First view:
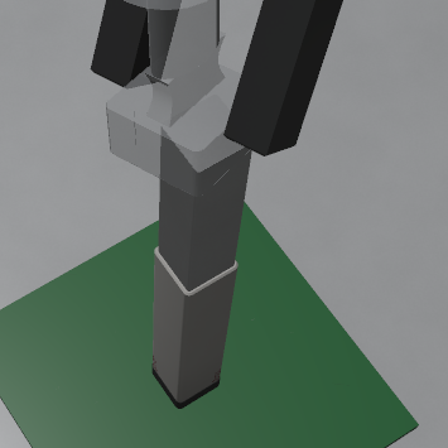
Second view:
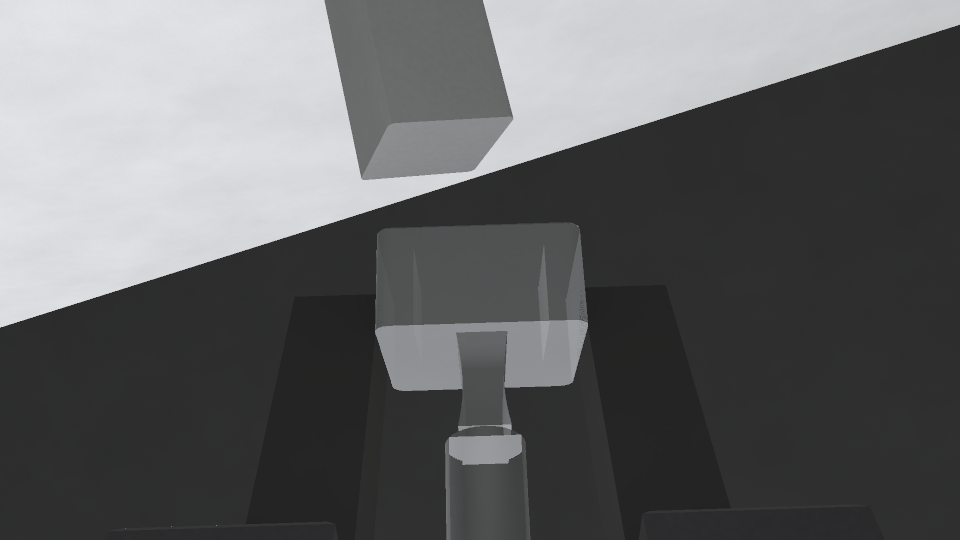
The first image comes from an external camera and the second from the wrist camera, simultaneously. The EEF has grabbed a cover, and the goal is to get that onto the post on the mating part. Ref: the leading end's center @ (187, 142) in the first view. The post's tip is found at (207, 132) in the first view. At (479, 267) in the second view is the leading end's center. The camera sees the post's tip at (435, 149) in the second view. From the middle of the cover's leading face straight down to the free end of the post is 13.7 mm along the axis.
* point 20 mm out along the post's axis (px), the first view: (211, 84)
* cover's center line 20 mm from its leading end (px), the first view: (185, 74)
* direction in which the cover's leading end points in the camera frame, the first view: [0.04, 0.63, 0.78]
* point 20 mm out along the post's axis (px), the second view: (468, 292)
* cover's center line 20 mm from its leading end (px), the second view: (483, 403)
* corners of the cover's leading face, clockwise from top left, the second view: (375, 227), (581, 220), (565, 301), (395, 306)
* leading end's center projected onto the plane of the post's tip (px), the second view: (458, 179)
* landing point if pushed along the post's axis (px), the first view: (185, 173)
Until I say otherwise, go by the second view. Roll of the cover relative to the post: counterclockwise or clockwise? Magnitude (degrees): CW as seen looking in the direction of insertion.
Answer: 19° counterclockwise
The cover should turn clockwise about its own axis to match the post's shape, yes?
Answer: yes
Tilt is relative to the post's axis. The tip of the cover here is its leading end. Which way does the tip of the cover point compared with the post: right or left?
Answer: Right
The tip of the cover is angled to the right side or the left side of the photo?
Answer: It is angled to the right side.
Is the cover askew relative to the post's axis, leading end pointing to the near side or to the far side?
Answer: far side
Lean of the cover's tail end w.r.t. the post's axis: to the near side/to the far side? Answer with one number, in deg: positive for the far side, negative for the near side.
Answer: -11
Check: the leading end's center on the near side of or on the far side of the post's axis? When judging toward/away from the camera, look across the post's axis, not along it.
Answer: far side
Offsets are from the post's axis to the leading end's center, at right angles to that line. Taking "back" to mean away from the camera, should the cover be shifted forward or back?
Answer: forward
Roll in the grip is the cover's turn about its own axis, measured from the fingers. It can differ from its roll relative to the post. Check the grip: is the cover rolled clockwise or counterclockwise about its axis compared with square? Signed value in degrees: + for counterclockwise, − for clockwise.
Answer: 0
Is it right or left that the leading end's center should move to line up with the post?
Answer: left
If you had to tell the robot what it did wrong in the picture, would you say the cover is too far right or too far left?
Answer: I'd say it's too far right.
